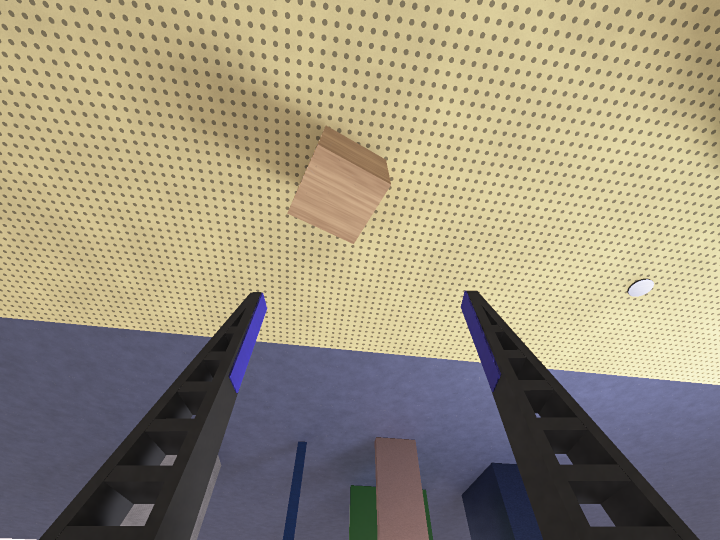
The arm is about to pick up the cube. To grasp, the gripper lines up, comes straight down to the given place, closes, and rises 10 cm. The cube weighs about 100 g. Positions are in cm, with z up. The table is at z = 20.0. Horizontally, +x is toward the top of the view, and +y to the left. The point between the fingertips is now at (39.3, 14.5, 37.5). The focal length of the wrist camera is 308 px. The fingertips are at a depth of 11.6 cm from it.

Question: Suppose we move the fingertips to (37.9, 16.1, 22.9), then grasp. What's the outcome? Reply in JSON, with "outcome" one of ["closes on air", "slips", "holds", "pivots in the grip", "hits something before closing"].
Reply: {"outcome": "holds"}

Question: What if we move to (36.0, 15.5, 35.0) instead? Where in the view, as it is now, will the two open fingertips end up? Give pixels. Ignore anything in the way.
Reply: (269, 316) and (416, 315)

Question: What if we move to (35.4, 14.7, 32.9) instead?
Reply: (294, 297) and (423, 296)

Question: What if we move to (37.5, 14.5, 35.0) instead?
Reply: (285, 293) and (440, 292)

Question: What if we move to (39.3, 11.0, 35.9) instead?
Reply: (357, 275) and (536, 273)

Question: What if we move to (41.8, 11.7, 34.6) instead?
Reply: (341, 205) and (526, 203)

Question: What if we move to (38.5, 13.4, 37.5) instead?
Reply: (298, 315) and (487, 314)
